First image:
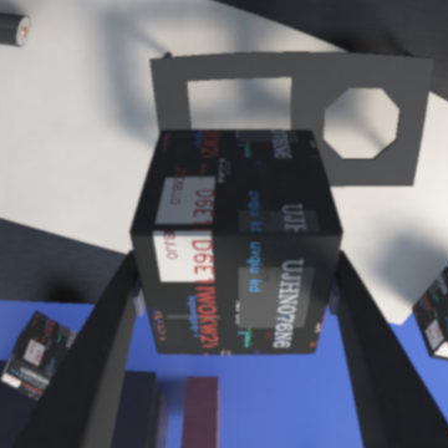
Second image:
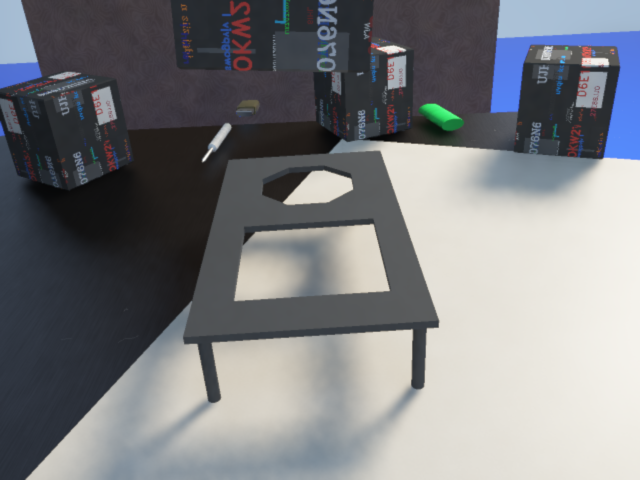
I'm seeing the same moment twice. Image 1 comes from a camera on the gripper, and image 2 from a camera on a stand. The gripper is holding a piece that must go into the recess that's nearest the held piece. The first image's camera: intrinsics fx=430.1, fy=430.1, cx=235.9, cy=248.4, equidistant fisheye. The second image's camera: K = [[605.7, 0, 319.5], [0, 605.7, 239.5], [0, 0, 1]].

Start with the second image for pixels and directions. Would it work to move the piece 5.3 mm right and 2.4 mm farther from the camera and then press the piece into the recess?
No. Swing the piece's back end 4° left, pivoting on its leading end. Turn it 2° counterclockwise, as seen from its back end. Then make that move, and push it straight in.
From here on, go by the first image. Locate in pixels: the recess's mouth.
(241, 126)
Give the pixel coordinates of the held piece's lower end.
(236, 189)
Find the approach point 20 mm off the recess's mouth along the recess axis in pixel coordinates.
(241, 140)
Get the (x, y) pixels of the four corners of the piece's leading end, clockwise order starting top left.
(163, 130), (309, 130), (297, 240), (175, 240)
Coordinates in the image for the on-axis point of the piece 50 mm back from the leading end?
(236, 277)
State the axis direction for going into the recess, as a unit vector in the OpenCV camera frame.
[0.00, -0.62, 0.79]
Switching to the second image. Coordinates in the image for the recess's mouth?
(310, 255)
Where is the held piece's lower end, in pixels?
(279, 51)
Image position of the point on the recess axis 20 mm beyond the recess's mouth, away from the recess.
(306, 211)
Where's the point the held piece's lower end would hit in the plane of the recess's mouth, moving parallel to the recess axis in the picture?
(297, 259)
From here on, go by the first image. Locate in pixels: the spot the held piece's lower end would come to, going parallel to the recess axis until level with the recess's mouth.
(236, 118)
